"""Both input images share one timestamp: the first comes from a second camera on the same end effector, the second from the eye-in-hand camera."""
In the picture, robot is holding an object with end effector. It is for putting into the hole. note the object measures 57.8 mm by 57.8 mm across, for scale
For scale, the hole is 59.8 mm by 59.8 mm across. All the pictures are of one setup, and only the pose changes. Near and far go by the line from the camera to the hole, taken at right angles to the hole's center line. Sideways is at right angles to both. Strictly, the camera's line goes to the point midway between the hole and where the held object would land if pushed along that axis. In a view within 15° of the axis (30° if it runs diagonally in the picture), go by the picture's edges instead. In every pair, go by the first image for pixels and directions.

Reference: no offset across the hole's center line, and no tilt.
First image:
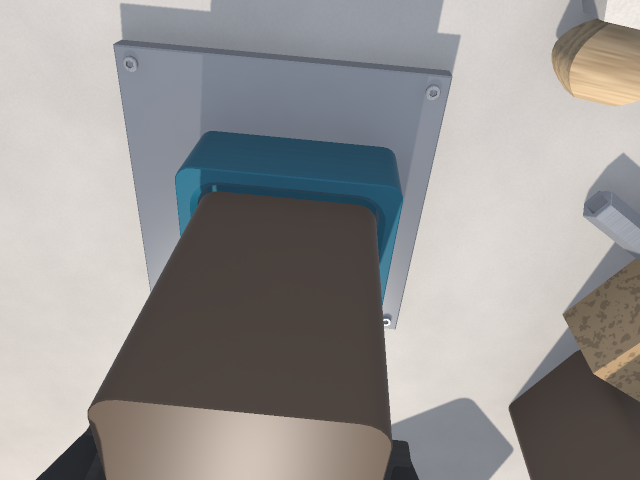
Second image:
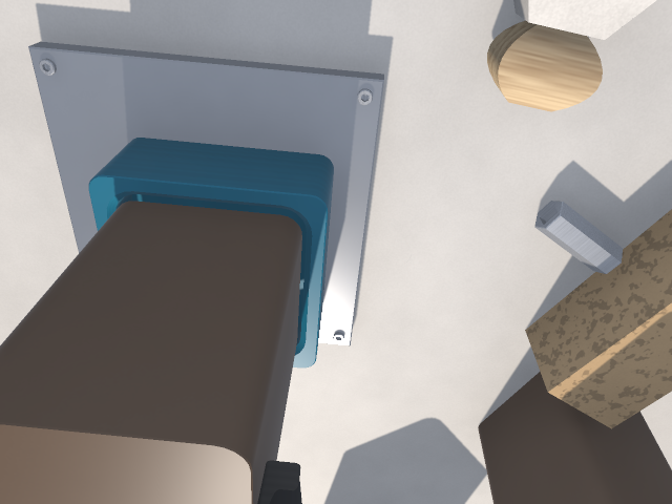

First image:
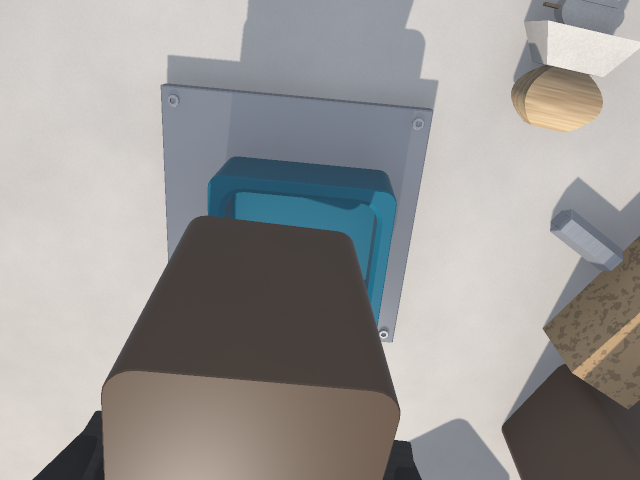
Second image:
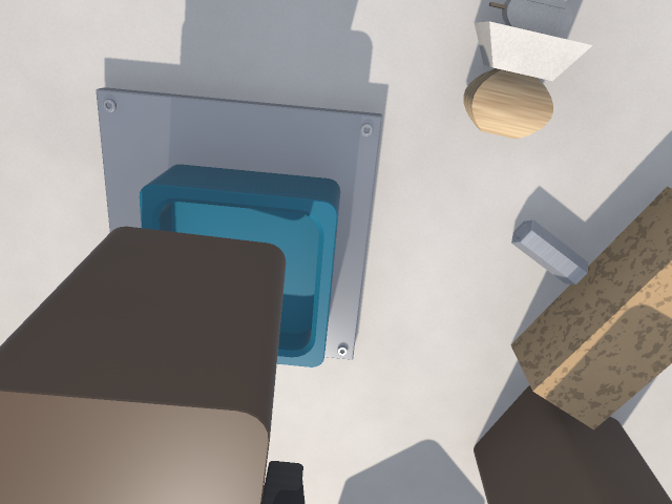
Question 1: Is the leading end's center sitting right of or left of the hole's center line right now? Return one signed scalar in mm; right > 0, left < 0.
-9

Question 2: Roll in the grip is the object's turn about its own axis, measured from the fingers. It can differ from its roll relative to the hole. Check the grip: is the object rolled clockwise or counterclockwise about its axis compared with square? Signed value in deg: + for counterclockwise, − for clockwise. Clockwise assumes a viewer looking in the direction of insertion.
-4

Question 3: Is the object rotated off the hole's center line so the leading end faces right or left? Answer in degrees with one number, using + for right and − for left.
-5

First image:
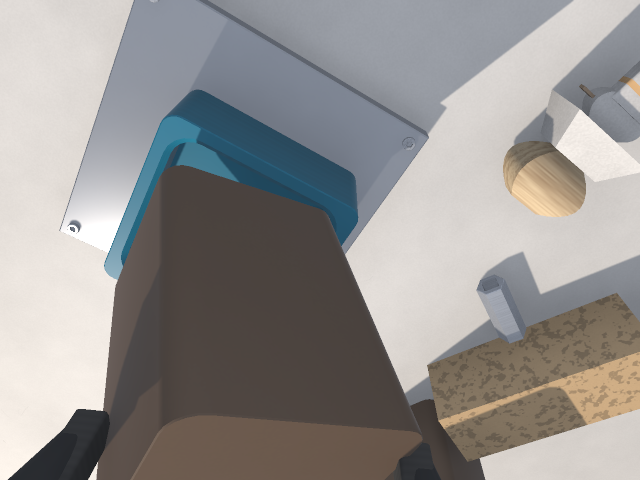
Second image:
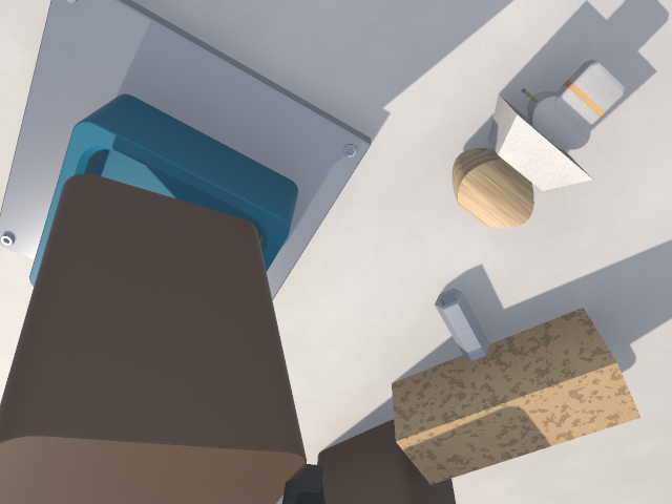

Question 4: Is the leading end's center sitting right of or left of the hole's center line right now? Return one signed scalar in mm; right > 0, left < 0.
1

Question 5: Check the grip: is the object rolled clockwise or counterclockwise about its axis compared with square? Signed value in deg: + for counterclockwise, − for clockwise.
-25

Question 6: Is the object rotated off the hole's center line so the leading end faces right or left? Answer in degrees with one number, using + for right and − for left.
-18

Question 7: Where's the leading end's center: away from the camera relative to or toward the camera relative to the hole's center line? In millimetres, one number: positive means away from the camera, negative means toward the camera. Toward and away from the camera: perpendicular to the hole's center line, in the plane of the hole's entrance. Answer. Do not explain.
-3

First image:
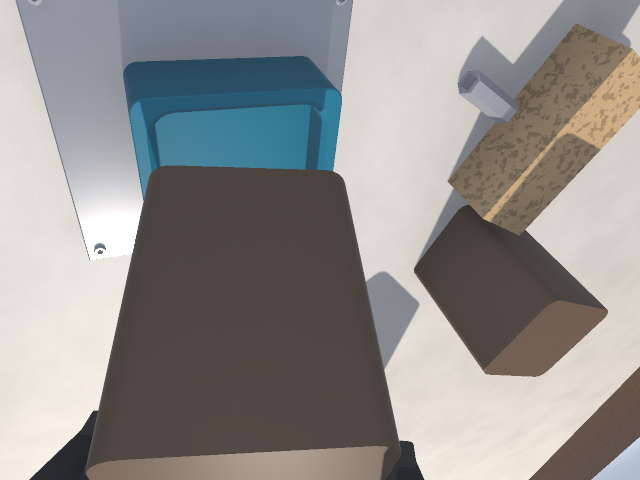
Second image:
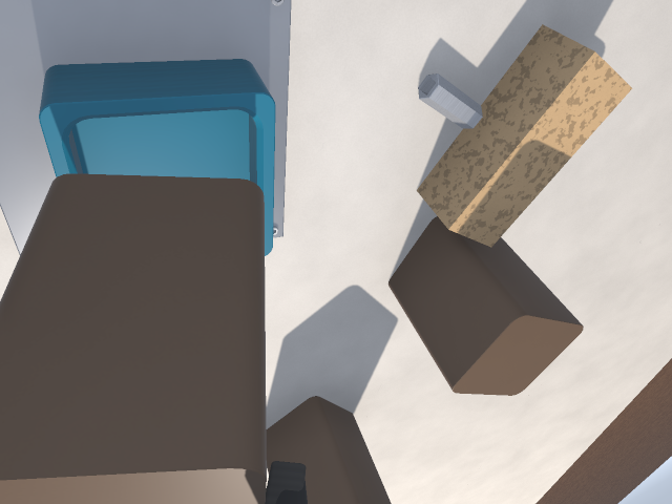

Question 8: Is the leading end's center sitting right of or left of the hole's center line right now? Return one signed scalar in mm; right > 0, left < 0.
-5

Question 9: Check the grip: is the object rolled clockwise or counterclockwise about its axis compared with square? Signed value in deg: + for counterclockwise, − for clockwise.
-3

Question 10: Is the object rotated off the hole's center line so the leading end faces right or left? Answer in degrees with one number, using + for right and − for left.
15

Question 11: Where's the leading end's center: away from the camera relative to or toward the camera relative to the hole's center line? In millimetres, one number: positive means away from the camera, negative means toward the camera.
-2
